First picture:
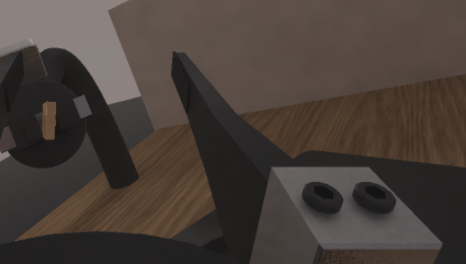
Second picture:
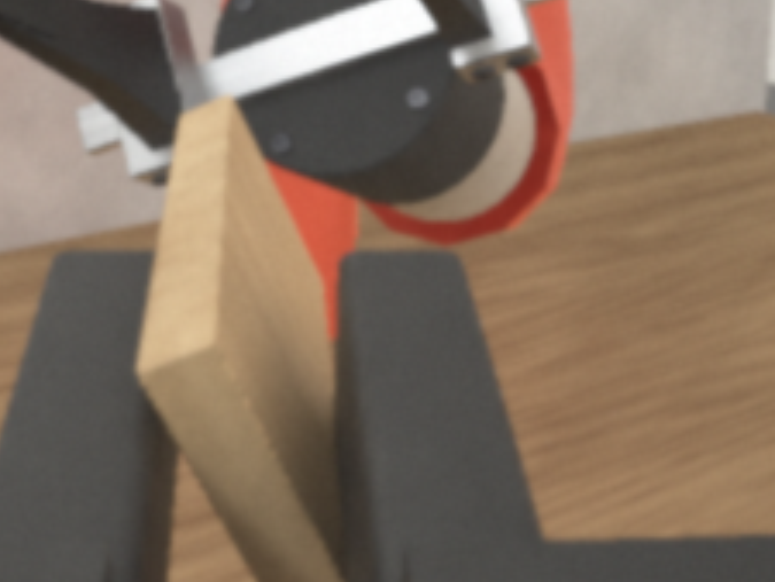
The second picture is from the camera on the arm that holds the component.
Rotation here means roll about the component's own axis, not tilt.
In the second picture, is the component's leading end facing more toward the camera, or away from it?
Away

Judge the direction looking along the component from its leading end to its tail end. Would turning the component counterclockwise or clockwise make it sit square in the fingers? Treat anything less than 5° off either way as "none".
Counterclockwise

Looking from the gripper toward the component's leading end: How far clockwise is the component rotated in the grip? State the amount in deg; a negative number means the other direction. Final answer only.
-25

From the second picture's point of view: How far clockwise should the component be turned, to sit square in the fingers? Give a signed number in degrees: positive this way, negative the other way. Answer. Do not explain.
+25
